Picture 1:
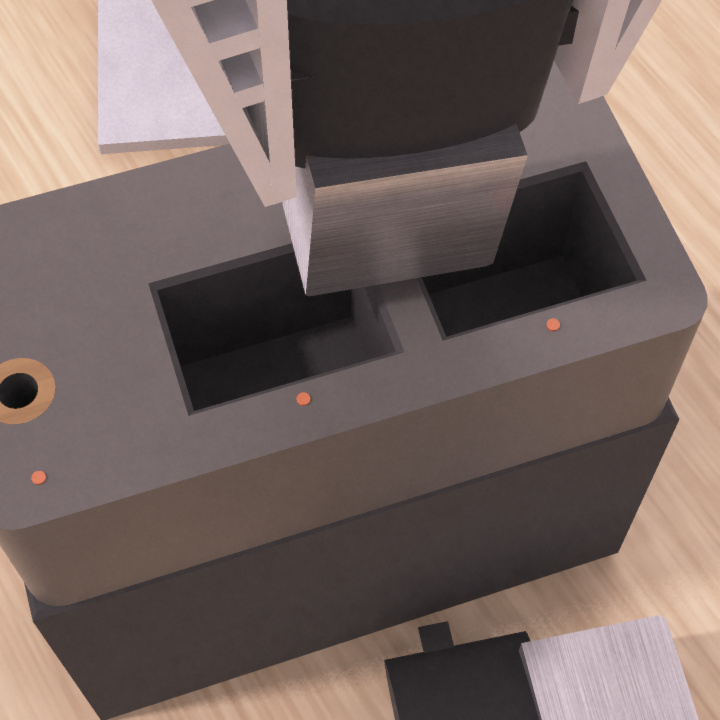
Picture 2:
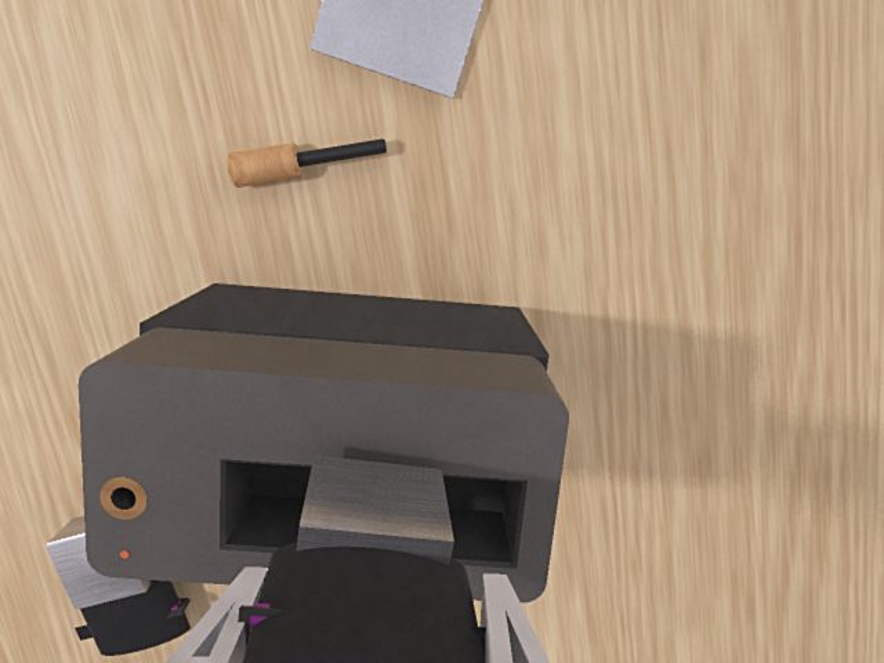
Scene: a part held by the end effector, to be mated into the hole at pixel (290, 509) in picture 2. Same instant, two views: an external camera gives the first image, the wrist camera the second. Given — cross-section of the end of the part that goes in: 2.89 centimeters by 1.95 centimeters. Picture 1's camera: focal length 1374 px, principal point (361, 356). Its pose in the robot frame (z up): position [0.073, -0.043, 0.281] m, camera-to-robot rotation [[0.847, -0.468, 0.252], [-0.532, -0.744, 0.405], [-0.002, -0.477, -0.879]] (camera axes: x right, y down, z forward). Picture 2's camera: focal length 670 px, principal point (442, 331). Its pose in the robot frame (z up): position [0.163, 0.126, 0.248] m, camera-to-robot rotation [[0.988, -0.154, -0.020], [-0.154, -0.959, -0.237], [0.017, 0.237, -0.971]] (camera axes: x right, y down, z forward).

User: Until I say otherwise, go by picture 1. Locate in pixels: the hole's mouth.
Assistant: (274, 317)

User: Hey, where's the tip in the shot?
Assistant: (383, 229)

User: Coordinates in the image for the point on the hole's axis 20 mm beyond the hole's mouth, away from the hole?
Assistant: (266, 244)

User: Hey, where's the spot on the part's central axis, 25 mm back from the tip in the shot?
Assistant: (401, 131)

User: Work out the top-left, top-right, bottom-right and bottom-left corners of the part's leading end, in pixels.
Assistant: (282, 193), (453, 166), (486, 266), (309, 296)

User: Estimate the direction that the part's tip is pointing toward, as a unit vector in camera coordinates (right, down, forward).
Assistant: [-0.08, 0.46, 0.89]

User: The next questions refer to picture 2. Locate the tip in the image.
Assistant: (372, 497)

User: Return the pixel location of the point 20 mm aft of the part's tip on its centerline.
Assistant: (371, 549)

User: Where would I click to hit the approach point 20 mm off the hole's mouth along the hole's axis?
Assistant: (270, 556)

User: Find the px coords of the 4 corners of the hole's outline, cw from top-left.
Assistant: (224, 463), (357, 472), (353, 554), (223, 546)

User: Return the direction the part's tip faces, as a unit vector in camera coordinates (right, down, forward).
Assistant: [-0.08, -0.29, 0.95]

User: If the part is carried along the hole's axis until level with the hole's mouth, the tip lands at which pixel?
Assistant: (374, 488)

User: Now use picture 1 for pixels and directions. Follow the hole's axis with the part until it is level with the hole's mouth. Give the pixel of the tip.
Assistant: (383, 245)

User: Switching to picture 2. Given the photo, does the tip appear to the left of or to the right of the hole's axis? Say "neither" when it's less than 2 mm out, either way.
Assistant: right

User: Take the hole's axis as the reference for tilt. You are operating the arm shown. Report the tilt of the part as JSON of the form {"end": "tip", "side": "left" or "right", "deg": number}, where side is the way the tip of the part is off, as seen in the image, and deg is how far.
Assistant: {"end": "tip", "side": "left", "deg": 5}

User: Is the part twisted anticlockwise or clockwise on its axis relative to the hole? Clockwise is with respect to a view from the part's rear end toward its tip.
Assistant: clockwise

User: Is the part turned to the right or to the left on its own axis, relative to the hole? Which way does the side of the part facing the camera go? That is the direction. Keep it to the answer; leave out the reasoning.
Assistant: right

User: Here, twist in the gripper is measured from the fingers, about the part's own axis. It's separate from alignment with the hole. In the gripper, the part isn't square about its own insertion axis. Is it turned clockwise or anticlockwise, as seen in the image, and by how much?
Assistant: clockwise, 8°

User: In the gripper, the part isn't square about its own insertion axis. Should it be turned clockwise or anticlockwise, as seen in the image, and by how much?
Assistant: anticlockwise, 8°

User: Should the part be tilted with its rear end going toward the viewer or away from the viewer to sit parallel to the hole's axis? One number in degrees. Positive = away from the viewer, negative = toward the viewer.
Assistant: -2

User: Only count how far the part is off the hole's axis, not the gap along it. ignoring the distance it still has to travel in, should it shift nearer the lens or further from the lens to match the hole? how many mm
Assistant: further from the lens, 11 mm

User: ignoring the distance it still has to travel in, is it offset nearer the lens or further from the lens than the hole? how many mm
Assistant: nearer the lens, 11 mm

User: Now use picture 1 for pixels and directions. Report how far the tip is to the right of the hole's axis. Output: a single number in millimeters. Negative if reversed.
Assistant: 17
